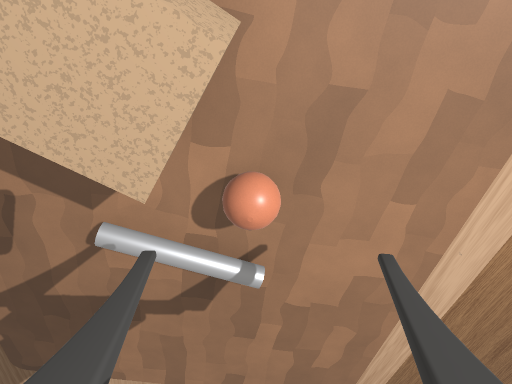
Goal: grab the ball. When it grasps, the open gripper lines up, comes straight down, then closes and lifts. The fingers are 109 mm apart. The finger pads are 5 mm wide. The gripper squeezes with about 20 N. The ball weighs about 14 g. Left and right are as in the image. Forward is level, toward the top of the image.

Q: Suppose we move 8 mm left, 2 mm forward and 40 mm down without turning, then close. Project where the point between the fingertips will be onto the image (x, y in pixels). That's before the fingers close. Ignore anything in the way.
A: [252, 203]

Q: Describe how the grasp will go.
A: It's held firmly, and lifts cleanly.

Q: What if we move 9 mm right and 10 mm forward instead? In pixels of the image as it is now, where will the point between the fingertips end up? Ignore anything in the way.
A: [284, 239]

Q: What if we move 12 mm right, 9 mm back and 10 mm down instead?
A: [288, 253]

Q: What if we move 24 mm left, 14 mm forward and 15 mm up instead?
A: [209, 256]

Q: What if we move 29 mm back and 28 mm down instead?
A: [265, 254]

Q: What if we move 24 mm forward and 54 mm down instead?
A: [267, 159]

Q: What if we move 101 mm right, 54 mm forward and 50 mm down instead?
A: [462, 115]

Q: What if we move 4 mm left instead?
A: [257, 254]

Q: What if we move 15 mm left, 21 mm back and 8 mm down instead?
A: [238, 270]
